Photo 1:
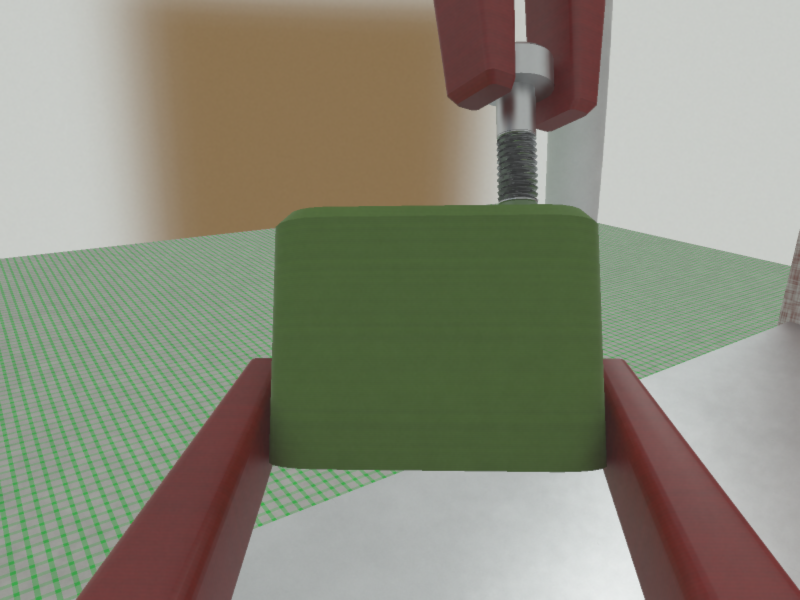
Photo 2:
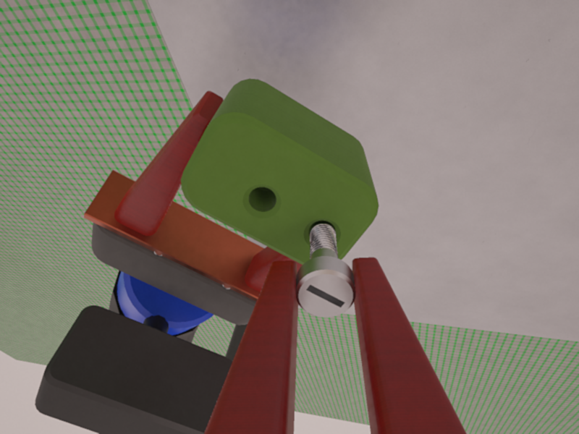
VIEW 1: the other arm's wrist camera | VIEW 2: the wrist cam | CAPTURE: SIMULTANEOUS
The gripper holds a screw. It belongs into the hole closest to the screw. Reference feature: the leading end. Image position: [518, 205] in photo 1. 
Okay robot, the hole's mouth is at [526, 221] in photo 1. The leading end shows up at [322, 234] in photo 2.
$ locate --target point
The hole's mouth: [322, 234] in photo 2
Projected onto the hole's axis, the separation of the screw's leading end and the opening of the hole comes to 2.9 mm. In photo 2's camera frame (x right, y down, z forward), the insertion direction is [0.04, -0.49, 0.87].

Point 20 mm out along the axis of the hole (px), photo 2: [324, 286]
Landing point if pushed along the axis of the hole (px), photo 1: [518, 224]
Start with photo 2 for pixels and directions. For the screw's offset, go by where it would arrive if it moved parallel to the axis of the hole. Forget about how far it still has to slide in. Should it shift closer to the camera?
No
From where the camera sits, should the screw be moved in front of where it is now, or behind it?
behind
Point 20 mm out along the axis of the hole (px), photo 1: [523, 88]
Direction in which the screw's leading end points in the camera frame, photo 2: [0.04, -0.48, 0.87]
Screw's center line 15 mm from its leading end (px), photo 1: [515, 107]
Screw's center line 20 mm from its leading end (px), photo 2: [325, 287]
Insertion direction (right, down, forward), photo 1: [0.00, 0.99, -0.12]
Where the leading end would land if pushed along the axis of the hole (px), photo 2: [322, 227]
